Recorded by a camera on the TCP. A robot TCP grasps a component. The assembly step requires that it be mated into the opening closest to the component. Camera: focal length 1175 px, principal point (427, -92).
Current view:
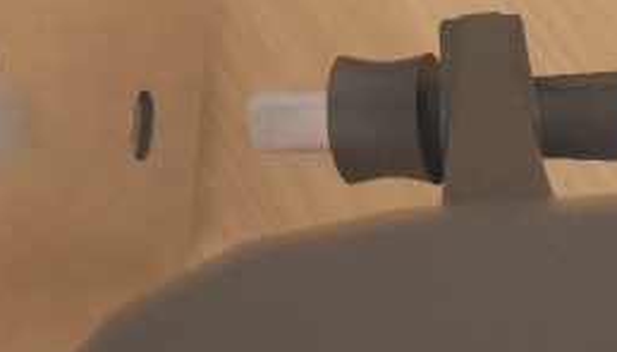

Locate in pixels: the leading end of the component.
(258, 121)
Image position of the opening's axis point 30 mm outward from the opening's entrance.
(341, 123)
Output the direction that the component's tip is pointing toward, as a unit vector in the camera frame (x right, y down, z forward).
[-0.94, 0.07, 0.33]
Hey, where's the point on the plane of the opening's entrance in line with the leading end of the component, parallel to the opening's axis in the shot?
(134, 122)
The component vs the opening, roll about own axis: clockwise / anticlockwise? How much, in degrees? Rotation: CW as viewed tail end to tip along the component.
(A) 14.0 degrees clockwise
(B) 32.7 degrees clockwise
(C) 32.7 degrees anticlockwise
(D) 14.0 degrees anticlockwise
C
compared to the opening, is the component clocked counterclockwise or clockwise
counterclockwise
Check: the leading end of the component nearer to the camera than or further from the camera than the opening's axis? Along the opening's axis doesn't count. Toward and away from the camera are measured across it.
nearer
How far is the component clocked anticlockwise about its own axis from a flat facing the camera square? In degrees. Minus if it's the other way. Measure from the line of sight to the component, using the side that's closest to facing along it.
+24.6
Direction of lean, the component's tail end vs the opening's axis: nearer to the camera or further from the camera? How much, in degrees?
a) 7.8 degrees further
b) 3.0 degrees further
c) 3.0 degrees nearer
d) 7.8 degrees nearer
d
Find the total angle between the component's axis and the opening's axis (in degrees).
7.8
